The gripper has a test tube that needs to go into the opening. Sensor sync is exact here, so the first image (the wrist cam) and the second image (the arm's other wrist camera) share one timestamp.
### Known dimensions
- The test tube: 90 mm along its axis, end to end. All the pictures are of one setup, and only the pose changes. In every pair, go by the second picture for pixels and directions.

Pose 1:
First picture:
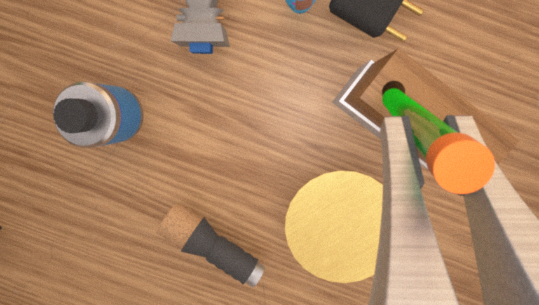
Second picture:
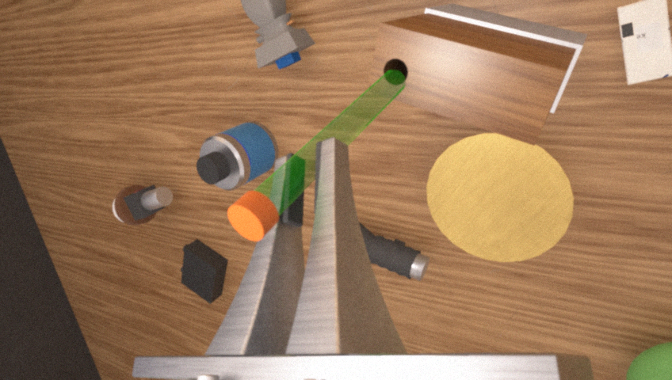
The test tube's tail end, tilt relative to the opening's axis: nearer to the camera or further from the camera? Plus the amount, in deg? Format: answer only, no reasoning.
further, 6°
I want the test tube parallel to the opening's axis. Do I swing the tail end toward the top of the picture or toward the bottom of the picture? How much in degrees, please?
up, 10°
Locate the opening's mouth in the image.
(395, 72)
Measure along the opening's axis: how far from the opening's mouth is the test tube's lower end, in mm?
2 mm

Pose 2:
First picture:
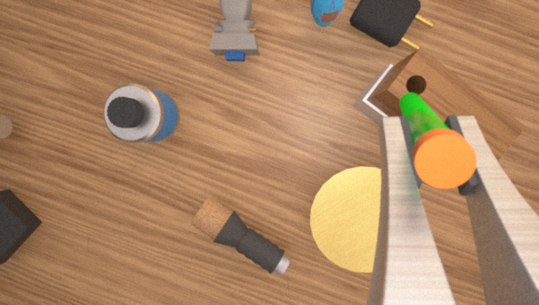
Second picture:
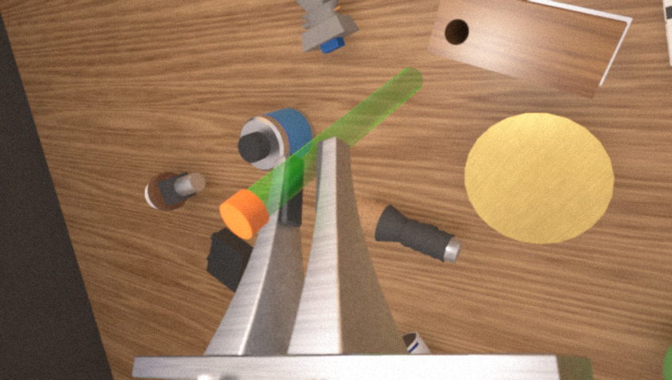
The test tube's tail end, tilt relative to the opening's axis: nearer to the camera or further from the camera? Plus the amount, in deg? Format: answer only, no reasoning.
further, 11°
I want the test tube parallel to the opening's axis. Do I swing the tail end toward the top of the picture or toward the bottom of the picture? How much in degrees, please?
up, 14°
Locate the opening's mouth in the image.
(456, 32)
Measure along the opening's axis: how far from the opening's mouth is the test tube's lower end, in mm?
29 mm

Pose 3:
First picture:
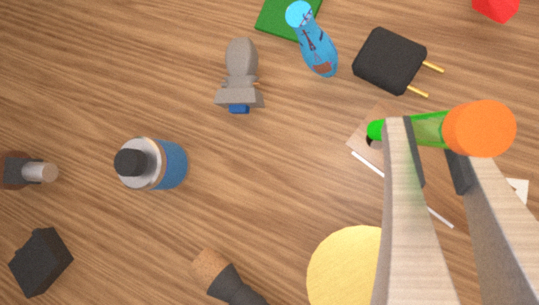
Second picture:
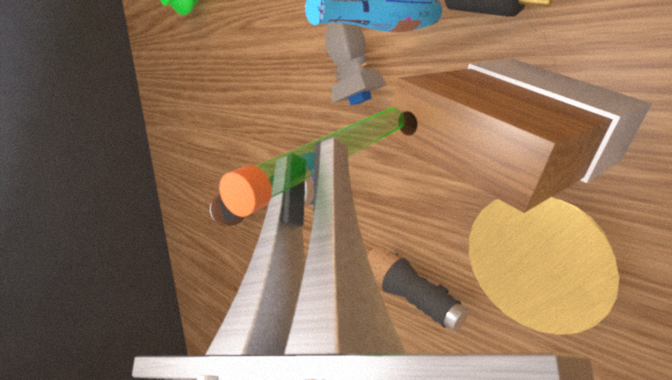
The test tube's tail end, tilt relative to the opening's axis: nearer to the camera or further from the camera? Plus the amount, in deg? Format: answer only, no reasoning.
nearer, 15°
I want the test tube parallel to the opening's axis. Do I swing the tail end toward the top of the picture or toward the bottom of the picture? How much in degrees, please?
up, 6°
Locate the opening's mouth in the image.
(407, 123)
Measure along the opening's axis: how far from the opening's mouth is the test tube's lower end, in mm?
6 mm
